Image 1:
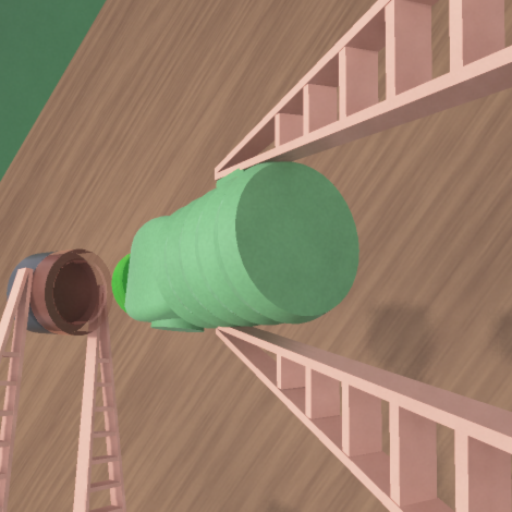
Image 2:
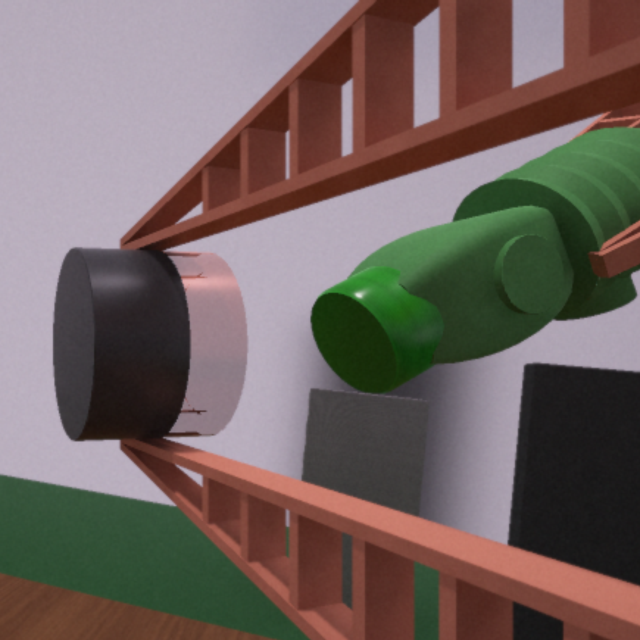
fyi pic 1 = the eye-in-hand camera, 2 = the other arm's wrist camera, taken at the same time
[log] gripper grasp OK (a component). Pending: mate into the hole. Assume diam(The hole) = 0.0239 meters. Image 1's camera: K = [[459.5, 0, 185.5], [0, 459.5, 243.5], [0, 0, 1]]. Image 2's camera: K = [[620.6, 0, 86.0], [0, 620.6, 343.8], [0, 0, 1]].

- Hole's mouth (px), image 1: [81, 291]
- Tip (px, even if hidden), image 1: [143, 284]
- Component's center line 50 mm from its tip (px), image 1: [221, 260]
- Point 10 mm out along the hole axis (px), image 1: [99, 291]
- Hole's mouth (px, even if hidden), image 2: [203, 344]
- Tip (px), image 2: [350, 343]
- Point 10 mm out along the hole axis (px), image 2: [254, 344]
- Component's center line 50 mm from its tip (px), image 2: [533, 242]
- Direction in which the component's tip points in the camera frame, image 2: [-0.87, 0.43, -0.23]
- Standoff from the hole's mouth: 31.5 mm
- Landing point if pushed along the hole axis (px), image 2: [198, 343]
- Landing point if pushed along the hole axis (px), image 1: [82, 286]

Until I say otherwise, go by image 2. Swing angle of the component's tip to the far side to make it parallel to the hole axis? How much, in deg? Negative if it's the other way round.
+1

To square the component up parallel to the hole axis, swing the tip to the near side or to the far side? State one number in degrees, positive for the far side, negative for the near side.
+1

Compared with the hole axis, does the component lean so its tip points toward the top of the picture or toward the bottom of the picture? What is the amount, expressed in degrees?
Down, 25°

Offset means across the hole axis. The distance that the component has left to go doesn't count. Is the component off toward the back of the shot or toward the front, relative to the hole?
Toward the back

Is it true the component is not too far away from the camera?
No
